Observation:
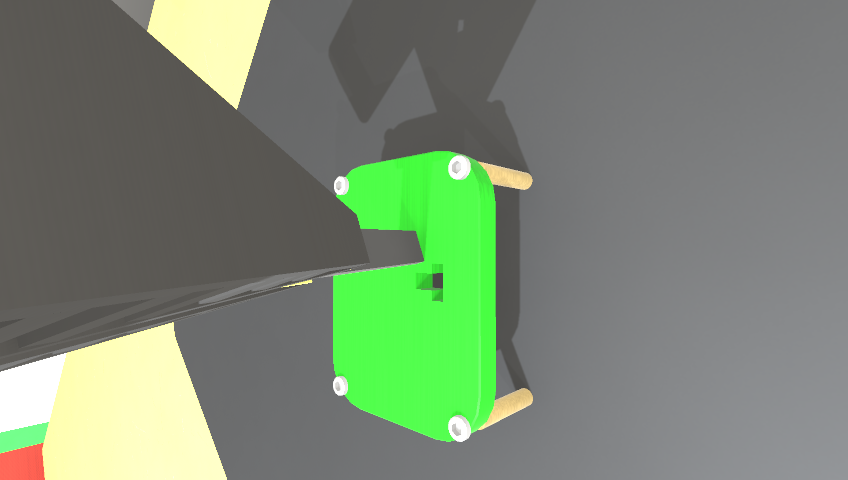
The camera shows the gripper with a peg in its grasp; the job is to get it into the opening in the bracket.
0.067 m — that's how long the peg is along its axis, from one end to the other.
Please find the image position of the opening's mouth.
(428, 281)

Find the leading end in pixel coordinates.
(406, 250)

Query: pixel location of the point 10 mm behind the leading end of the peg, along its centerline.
(389, 251)

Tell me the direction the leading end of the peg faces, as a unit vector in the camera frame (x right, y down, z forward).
[0.37, 0.00, 0.93]

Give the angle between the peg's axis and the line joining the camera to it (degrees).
24

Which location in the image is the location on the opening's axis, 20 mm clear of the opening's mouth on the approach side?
(369, 287)

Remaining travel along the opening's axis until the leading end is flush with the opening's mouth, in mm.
2 mm

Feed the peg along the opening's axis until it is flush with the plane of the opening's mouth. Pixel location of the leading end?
(411, 250)

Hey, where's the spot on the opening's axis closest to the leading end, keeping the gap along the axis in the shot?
(423, 282)

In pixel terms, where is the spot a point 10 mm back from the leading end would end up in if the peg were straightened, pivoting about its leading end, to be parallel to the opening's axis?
(377, 250)

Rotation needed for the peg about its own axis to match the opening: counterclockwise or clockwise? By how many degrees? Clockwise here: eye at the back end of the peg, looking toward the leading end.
17° clockwise

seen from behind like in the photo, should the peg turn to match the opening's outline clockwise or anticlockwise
clockwise

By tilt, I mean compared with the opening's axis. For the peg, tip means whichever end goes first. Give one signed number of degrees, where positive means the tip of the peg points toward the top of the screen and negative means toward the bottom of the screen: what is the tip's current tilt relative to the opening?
2

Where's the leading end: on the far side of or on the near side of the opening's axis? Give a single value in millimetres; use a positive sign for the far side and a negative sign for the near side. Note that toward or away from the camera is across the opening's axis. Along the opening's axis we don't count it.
6

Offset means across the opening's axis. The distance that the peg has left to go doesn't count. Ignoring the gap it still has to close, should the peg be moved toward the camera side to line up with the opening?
Yes

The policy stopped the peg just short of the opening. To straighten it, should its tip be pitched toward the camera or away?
Its tip should be pitched toward the camera.

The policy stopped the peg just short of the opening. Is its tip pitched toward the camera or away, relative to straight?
Its tip is pitched away from the camera.

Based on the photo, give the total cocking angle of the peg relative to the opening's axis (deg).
22
